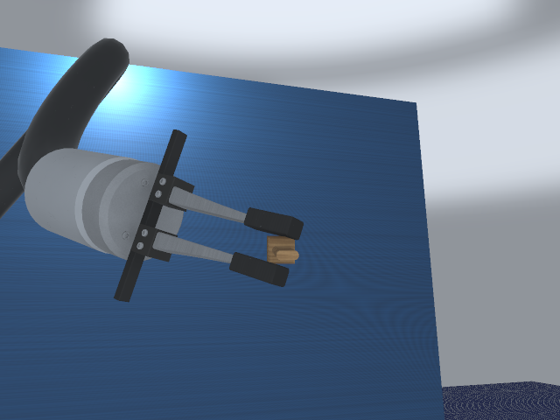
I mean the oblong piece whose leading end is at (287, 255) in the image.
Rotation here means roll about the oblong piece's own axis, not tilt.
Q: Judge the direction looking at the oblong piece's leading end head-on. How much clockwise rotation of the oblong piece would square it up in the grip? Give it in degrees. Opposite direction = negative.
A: 18
